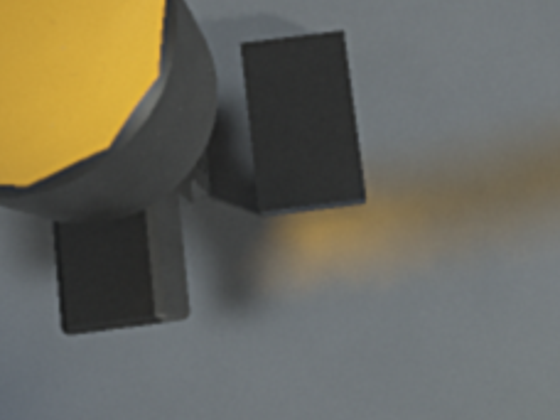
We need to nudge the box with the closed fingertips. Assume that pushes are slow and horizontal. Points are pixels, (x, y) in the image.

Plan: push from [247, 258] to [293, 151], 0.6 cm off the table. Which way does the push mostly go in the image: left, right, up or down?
up

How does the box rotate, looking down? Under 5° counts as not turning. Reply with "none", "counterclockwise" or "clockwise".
none
